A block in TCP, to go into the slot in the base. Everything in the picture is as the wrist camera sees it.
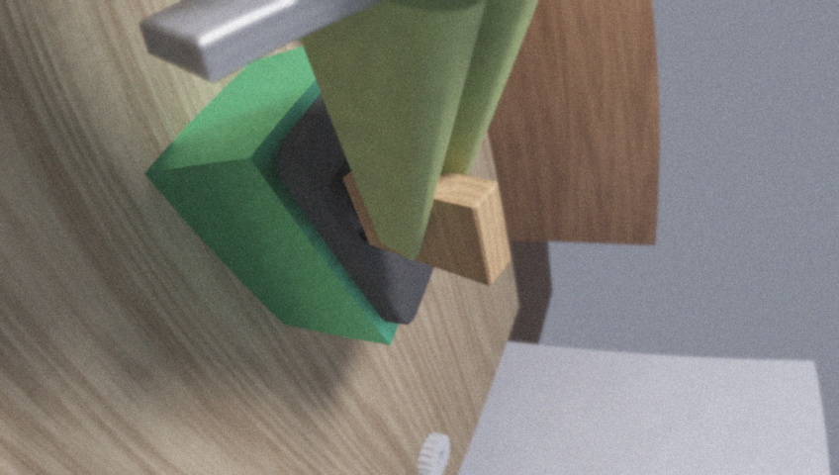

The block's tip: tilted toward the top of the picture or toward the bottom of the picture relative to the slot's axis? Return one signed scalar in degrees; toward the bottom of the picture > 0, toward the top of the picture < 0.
-11
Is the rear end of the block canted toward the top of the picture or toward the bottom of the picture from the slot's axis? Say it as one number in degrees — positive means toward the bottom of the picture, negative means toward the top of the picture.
+11
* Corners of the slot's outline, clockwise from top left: [345, 158], [378, 217], [365, 244], [328, 185]
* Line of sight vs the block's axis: 45°
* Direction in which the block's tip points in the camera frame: [-0.76, -0.23, 0.61]
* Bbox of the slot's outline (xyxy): [328, 158, 378, 244]
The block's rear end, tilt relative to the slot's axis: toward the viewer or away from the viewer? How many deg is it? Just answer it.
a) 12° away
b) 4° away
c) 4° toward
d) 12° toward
d
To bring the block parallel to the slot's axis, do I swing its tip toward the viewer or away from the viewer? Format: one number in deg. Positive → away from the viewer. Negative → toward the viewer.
-12
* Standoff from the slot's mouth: 4.7 mm
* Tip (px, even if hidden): [367, 202]
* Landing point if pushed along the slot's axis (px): [355, 202]
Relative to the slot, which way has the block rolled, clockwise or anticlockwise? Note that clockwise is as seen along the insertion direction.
Clockwise
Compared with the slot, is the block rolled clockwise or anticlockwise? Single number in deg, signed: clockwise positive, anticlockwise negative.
+9
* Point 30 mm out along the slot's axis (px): [438, 202]
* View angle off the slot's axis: 55°
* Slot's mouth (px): [355, 203]
